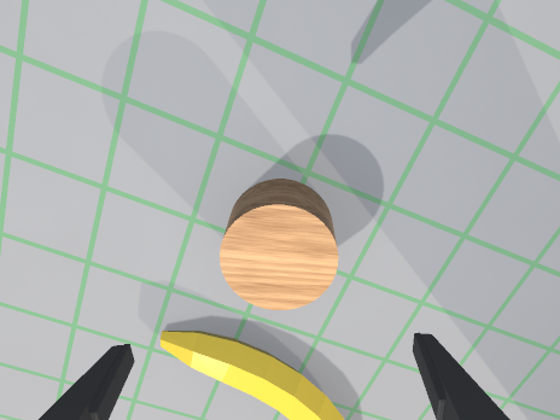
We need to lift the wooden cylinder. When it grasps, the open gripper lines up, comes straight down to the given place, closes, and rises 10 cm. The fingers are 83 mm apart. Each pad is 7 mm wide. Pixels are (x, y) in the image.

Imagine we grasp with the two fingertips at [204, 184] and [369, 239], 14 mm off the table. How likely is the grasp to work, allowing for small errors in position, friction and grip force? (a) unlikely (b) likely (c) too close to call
c
